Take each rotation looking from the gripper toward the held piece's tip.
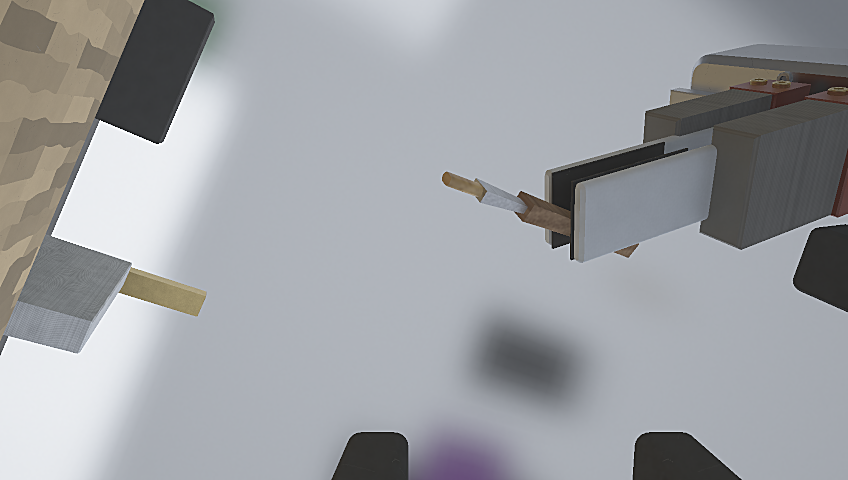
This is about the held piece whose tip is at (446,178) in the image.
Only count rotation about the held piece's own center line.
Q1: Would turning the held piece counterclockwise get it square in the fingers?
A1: No
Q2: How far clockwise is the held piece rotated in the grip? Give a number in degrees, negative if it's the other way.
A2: -13
